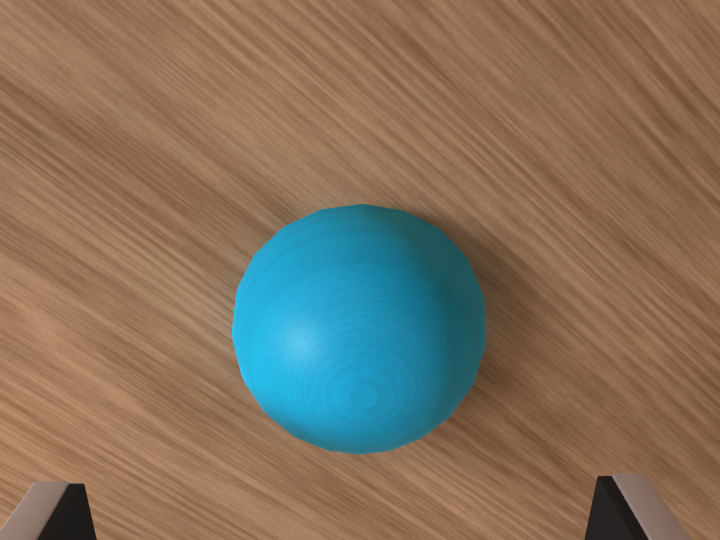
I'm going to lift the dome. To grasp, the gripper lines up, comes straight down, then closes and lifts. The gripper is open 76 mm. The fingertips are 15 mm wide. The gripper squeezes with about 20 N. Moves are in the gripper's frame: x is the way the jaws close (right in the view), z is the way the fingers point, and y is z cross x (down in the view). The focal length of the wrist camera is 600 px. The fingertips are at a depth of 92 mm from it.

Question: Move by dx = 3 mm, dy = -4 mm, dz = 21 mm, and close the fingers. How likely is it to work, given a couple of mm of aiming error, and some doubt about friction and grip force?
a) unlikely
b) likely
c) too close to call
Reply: a

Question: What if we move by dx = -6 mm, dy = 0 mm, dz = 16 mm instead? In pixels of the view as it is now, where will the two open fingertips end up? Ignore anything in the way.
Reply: (93, 448) and (521, 442)
